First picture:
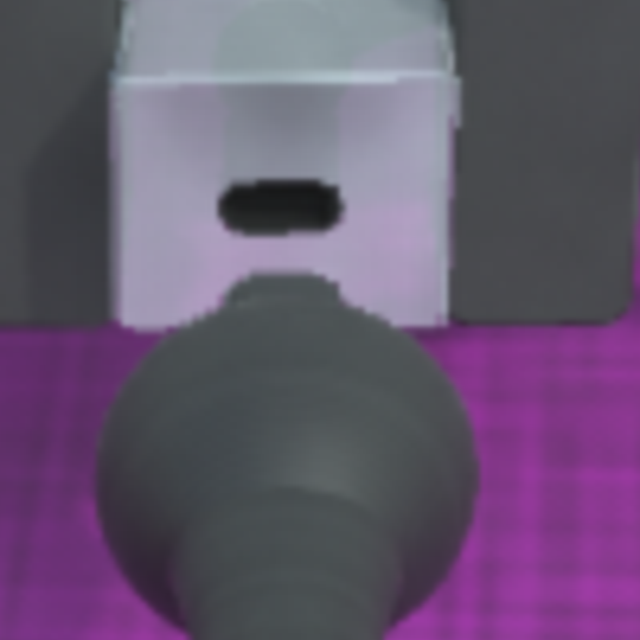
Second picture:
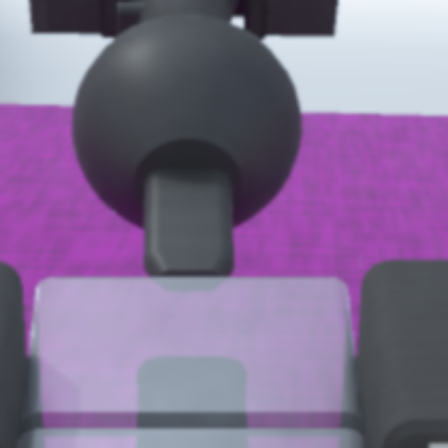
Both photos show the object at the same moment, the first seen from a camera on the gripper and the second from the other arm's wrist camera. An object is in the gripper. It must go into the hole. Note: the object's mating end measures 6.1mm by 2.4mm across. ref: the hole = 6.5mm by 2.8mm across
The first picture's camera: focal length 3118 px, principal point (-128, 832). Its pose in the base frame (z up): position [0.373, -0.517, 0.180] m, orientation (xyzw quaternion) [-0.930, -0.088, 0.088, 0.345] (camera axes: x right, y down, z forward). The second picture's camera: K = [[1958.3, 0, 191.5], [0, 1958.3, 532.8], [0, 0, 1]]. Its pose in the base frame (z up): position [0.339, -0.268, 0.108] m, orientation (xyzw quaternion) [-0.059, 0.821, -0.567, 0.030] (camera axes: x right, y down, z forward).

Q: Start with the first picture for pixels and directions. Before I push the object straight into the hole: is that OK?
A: Yes. It's lined up and straight, so push it straight in.
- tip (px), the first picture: (282, 286)
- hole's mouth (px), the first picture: (280, 208)
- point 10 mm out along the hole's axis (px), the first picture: (279, 278)
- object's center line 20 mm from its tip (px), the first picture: (284, 454)
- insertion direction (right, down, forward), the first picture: [0.12, -0.53, 0.84]
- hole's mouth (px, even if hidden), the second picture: (192, 378)
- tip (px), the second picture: (189, 280)
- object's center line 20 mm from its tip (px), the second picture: (187, 141)
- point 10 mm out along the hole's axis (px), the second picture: (192, 292)
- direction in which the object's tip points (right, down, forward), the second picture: [0.01, 0.61, -0.79]
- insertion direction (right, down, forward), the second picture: [0.00, 0.62, -0.79]
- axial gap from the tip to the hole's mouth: 11.4 mm
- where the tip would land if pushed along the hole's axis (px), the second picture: (189, 376)
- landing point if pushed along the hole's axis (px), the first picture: (283, 206)
